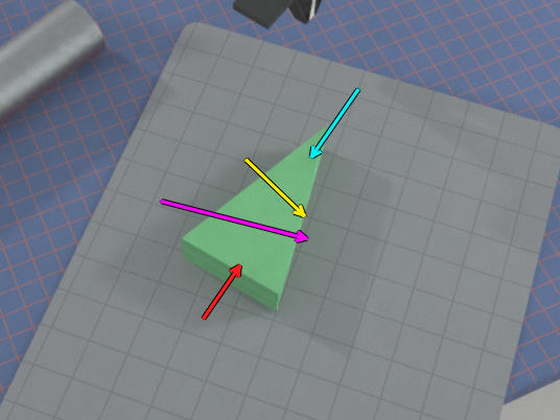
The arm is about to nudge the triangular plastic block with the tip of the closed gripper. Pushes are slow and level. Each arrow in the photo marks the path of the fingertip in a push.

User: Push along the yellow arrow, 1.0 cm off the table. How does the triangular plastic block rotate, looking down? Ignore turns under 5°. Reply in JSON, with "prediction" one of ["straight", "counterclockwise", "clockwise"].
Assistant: {"prediction": "clockwise"}
